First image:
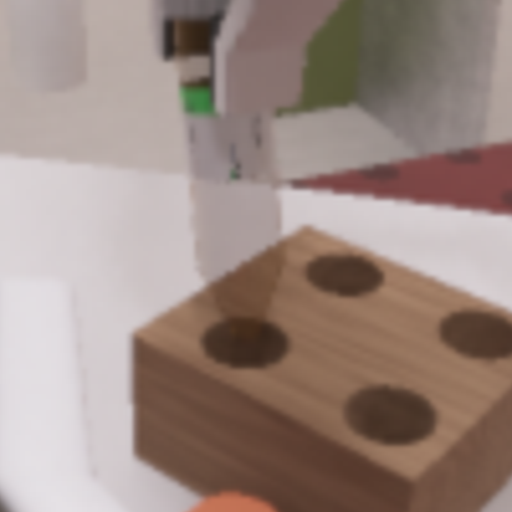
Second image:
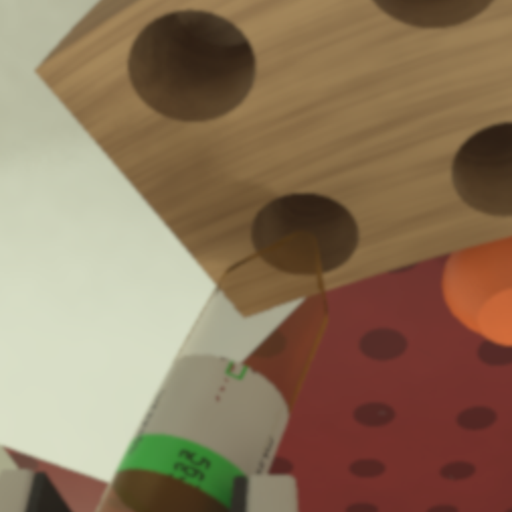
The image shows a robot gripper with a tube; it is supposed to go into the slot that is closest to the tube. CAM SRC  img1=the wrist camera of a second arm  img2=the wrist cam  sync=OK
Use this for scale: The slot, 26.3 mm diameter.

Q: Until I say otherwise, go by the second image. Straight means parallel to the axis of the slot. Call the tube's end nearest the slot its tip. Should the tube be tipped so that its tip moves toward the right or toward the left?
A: Its tip should move toward the left.
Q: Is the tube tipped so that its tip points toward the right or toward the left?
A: Its tip points toward the right.
